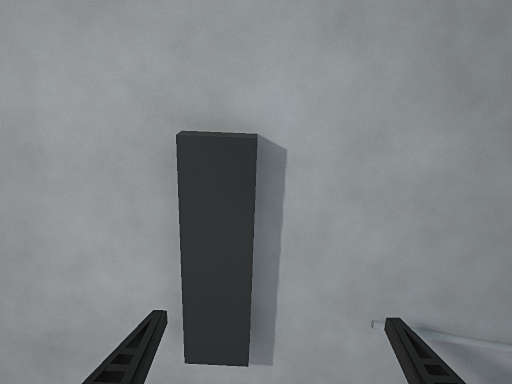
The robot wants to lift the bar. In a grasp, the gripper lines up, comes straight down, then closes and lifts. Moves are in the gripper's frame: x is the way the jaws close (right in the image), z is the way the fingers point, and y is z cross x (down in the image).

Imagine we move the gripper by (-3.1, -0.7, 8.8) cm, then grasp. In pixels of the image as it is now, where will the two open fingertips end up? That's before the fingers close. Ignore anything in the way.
(152, 204) and (283, 207)

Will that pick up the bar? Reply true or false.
false
